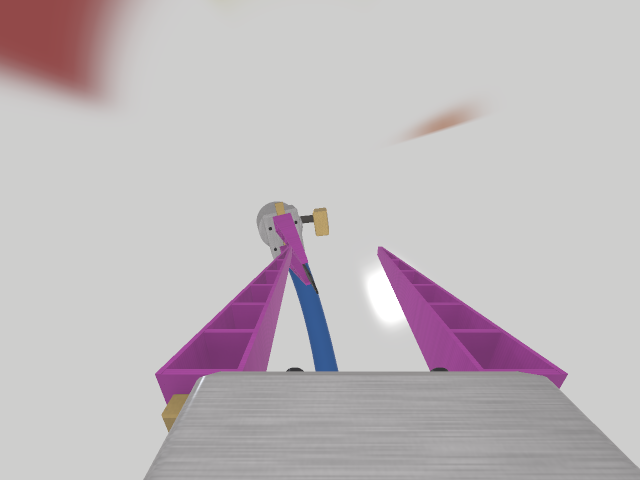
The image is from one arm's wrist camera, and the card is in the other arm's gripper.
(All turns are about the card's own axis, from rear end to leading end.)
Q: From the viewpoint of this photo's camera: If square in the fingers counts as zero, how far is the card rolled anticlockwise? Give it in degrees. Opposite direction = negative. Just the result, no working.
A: 10
